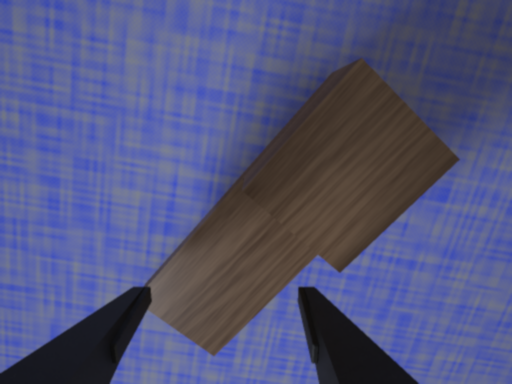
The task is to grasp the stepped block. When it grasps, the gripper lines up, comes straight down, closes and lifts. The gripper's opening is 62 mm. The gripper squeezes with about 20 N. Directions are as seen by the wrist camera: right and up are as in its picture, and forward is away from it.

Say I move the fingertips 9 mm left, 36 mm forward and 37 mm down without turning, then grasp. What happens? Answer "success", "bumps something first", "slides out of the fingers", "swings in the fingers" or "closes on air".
slides out of the fingers

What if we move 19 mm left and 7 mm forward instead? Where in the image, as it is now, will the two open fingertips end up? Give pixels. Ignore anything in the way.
(114, 288) and (253, 288)

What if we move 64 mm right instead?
(301, 293) and (447, 293)

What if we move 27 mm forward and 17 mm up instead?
(169, 243) and (290, 243)

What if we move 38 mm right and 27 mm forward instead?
(243, 276) and (364, 276)
